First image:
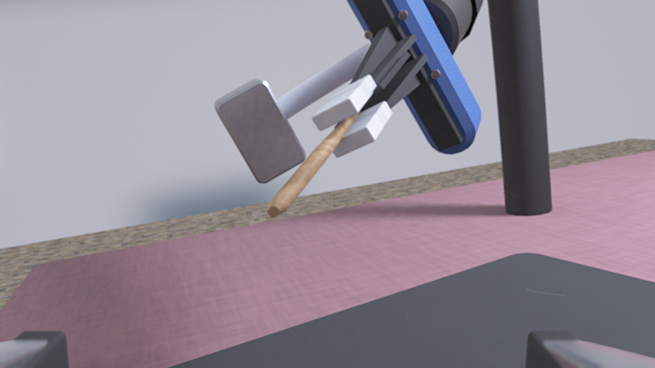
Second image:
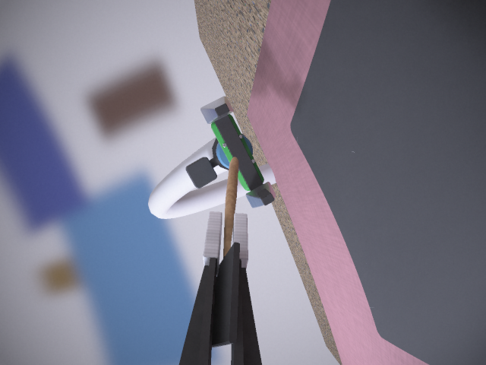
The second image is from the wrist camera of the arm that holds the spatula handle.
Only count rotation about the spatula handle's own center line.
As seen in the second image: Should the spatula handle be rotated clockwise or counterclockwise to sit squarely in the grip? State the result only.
counterclockwise

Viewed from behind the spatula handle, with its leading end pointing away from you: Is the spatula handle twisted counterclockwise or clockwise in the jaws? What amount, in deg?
15° clockwise
